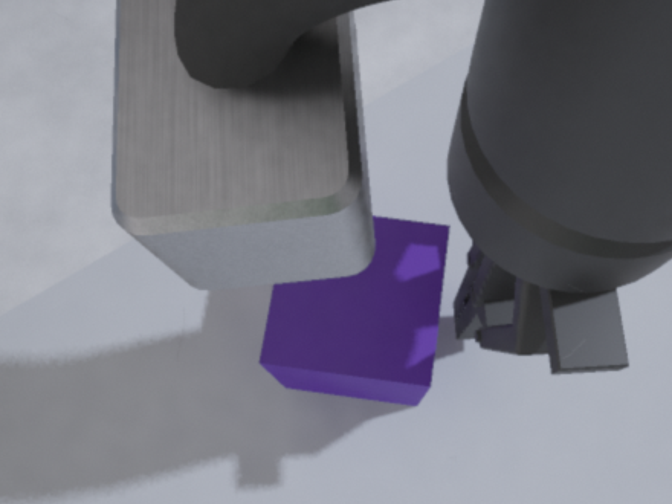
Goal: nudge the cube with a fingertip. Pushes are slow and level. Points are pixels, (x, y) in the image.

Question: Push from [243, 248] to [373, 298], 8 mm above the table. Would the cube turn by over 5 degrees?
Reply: Yes
